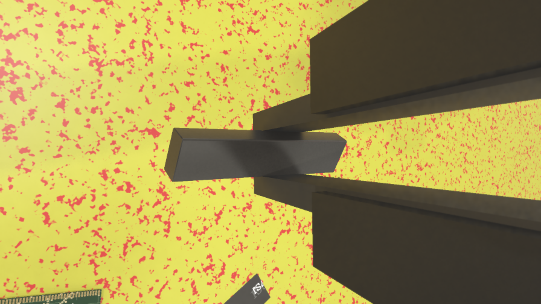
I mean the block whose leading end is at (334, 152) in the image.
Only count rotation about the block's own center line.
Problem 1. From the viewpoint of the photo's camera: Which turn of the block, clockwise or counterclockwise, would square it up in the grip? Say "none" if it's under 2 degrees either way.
Counterclockwise
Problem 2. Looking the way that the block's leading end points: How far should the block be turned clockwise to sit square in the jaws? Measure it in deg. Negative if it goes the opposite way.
-31
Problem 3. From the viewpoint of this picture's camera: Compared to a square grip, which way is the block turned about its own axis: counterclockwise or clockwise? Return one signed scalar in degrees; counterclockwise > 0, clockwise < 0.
-31
